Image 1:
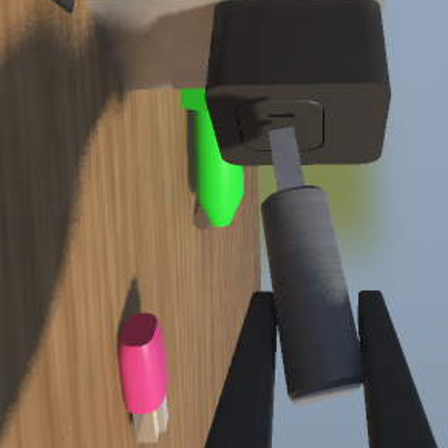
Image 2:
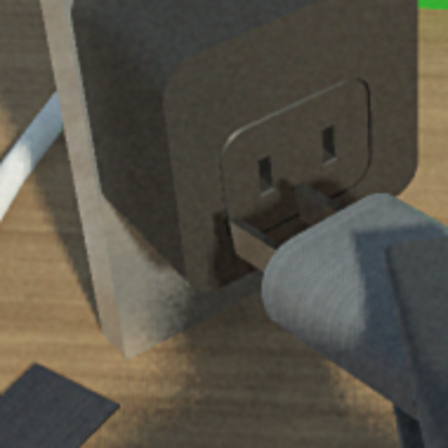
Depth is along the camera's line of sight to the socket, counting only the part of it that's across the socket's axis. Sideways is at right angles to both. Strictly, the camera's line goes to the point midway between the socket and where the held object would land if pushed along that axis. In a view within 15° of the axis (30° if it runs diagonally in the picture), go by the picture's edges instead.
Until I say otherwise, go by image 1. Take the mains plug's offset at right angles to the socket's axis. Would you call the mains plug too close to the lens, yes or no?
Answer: Yes

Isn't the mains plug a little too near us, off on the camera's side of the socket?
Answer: Yes

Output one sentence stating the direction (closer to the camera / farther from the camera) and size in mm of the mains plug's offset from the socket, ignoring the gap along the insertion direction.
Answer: The mains plug is 12.5 mm closer to the camera.

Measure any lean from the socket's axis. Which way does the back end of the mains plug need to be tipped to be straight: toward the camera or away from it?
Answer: The back end needs to be tipped toward the camera.

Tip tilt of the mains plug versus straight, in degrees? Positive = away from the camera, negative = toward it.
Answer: -2°

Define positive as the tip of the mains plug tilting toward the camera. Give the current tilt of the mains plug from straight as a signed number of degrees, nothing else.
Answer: 2

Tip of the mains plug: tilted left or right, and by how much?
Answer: Left by 11°

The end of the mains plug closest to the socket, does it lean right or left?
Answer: It leans left.
